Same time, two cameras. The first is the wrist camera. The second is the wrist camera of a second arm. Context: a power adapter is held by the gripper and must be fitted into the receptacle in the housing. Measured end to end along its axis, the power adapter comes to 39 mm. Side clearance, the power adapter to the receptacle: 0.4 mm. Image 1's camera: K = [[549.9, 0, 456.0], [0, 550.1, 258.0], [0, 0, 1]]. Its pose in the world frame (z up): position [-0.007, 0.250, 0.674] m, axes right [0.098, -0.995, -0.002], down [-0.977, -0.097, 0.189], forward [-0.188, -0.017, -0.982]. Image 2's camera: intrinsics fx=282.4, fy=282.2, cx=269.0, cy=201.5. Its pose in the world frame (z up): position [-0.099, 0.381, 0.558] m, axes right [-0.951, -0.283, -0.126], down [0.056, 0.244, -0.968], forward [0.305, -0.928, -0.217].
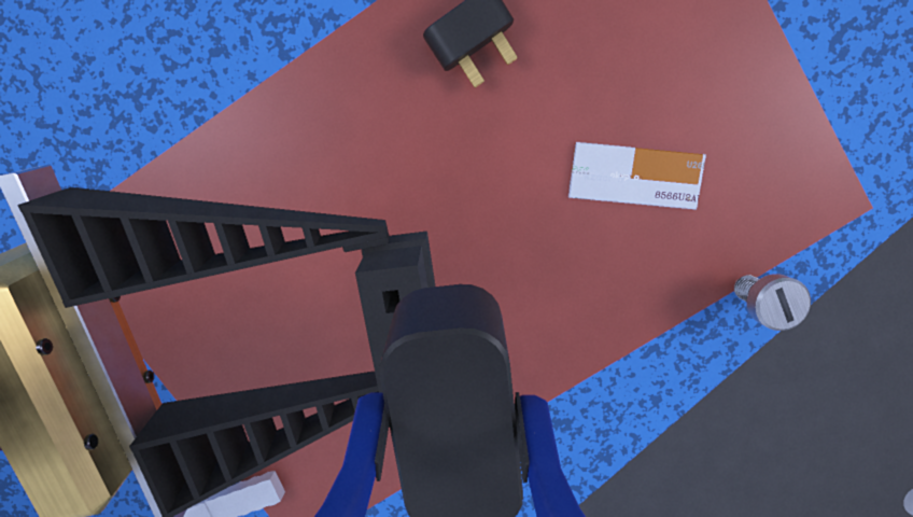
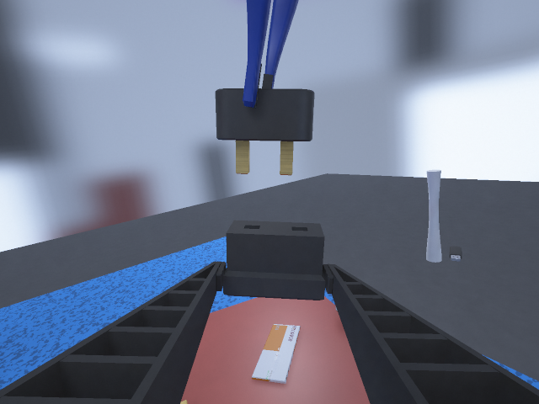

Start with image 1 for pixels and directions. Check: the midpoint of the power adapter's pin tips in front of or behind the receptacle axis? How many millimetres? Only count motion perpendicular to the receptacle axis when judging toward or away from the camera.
In front, 11.5 mm
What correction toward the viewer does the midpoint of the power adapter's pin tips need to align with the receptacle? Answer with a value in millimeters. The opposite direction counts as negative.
-11.5
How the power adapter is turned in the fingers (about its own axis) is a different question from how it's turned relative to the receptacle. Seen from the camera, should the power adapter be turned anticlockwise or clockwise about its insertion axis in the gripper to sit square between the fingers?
Clockwise
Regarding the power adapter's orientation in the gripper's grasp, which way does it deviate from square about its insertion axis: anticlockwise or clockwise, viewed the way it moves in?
Anticlockwise
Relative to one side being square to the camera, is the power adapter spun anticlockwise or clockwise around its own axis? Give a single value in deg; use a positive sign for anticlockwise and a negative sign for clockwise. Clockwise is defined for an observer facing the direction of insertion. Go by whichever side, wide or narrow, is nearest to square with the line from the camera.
8
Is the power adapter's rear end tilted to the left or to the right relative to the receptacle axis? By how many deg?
0°
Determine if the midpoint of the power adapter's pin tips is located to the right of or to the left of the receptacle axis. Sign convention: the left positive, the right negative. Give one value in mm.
-16.1
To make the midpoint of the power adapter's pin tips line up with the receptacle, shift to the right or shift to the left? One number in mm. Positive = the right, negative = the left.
-16.1
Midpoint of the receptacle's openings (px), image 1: (398, 335)
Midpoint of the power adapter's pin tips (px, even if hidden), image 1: (455, 342)
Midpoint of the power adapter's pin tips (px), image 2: (264, 174)
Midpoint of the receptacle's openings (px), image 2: (275, 227)
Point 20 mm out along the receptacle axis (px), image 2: (276, 185)
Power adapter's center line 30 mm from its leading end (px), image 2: (265, 112)
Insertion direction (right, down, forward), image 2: [-0.02, 0.97, 0.25]
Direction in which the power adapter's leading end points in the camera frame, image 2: [-0.02, 0.97, 0.25]
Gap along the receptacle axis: 22.1 mm
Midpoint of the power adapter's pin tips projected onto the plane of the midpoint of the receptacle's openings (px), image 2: (263, 215)
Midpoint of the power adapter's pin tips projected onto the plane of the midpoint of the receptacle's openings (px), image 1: (456, 306)
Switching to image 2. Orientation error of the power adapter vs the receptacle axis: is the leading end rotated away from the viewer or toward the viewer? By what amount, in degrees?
0°
